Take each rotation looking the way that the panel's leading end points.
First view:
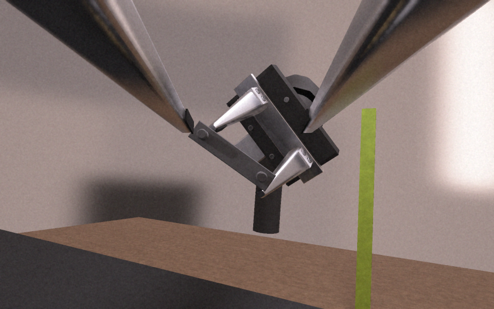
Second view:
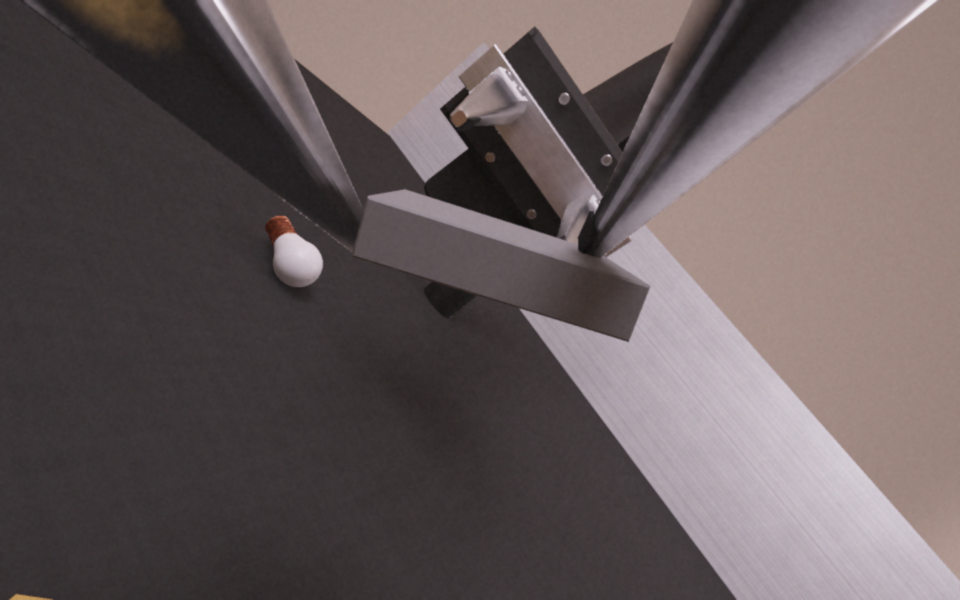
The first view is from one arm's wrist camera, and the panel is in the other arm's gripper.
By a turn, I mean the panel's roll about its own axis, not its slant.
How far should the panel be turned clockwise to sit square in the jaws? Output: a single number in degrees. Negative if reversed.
-18

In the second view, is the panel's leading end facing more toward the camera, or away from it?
away

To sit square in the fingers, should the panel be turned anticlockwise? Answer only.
yes
